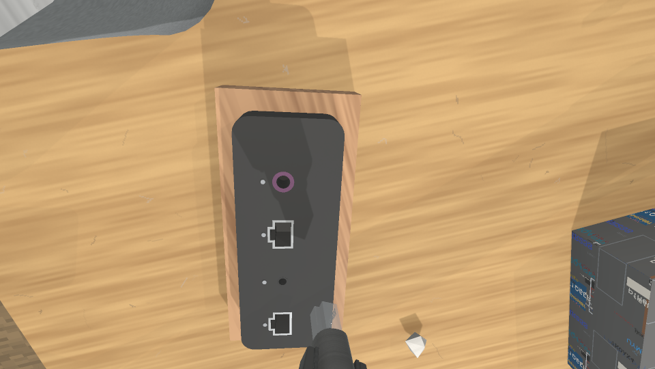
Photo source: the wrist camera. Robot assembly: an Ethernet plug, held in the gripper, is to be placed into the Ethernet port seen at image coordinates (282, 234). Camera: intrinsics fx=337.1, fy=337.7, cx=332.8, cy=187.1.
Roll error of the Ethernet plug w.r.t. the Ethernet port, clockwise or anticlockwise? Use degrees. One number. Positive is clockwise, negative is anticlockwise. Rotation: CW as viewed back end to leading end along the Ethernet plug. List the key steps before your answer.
Across its leading end, its midline runs from (314, 310) to (333, 314)
Matched to the Ethernet port, that would run from (313, 312) to (334, 311)
So it's rolled about 19° clockwise
Answer: 19
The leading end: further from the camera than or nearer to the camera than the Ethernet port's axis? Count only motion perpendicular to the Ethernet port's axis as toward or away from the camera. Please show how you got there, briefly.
Leading end at (324, 312), Ethernet port at (282, 234)
Gap along the axis ≈ 24.0 mm
Pushed straight in, it lands at (319, 278)
Its miss has a component of 46.4 px further from the camera
Scale that way ≈ 1.82 px/mm
Offset = 46.4 / 1.82 = 25.5 mm
Answer: Further
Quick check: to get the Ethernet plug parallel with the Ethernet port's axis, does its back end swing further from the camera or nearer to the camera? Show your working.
If it were straight, the Ethernet plug would be seen about 41° from end-on
It's seen about 46° from end-on
Its back end leans 46 - 41 = 5° further from the camera, so its leading end points nearer to the camera
Answer: Nearer
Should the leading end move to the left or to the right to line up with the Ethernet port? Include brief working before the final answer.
Leading end at (324, 312), Ethernet port at (282, 234)
Gap along the axis ≈ 24.0 mm
Pushed straight in, it lands at (319, 278)
Its miss has a component of 34.6 px to the right
Scale that way ≈ 2.11 px/mm
Offset = 34.6 / 2.11 = 16.4 mm
Answer: Left
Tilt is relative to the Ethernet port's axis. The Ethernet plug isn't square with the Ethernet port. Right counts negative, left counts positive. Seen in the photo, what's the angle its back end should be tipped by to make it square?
2°
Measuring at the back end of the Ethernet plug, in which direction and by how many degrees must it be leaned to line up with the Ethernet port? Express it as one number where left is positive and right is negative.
+2°
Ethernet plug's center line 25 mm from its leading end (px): (332, 364)
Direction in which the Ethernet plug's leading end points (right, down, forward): [-0.15, -0.42, 0.90]
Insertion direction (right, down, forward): [-0.11, -0.35, 0.93]
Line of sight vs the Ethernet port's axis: 28°
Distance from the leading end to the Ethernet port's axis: 30.3 mm
